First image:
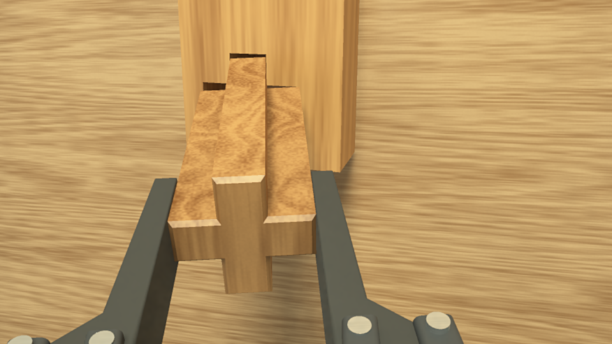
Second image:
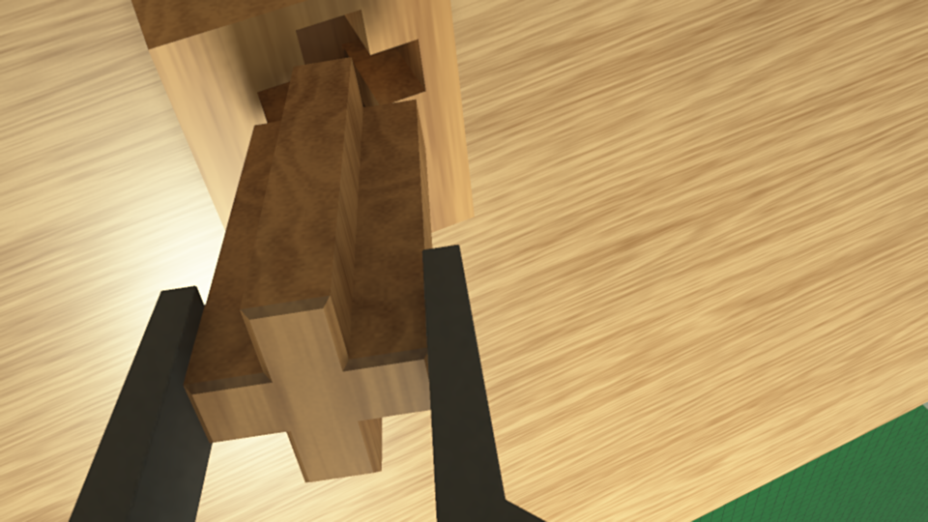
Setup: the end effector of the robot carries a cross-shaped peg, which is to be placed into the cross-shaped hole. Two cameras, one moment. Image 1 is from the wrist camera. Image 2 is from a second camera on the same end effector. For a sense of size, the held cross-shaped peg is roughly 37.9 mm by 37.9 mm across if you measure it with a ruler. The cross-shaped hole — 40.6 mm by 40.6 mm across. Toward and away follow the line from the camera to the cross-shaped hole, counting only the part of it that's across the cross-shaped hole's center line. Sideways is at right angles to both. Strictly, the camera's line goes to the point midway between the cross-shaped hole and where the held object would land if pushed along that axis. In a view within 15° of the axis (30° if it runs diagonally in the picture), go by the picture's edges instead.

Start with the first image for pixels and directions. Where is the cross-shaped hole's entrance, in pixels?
x=248, y=103

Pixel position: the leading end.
x=251, y=103

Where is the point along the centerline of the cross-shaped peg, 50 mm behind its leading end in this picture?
x=247, y=167

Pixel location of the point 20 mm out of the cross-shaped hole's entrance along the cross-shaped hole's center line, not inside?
x=230, y=113

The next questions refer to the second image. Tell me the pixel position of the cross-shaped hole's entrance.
x=345, y=91

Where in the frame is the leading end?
x=341, y=134

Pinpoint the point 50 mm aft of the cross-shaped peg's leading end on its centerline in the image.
x=329, y=257

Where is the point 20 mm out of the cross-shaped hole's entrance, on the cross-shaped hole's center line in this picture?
x=373, y=139

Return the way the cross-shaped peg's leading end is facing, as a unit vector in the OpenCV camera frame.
[-0.07, -0.58, 0.81]

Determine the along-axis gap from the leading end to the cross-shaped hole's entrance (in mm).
12 mm

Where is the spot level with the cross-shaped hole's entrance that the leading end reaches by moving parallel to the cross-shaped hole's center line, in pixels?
x=326, y=107

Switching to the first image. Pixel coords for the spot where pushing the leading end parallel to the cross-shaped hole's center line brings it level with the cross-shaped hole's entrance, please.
x=261, y=98

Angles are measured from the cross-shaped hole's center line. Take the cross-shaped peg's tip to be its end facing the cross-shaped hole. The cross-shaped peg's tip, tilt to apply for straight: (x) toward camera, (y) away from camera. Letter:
x

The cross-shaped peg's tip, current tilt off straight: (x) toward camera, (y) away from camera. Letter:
y

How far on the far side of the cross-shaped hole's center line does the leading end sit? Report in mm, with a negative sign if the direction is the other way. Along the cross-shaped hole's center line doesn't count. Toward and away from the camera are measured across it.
-6
